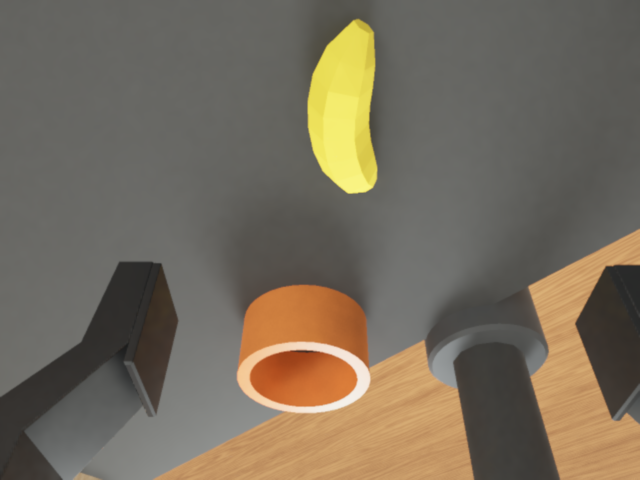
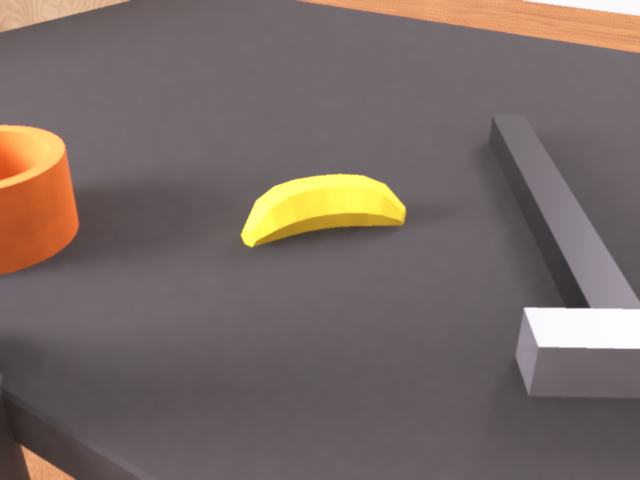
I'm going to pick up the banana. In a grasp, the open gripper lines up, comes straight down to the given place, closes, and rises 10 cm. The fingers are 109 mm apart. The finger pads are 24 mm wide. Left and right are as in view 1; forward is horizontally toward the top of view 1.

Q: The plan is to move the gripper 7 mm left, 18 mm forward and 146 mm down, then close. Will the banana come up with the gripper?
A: No.

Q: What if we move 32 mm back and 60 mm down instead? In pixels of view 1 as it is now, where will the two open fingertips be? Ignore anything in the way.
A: [218, 223] and [506, 224]

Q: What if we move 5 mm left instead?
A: [151, 292] and [568, 295]

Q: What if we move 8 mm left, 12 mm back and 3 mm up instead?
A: [148, 326] and [548, 329]

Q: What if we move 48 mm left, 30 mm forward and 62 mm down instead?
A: [35, 68] and [395, 70]
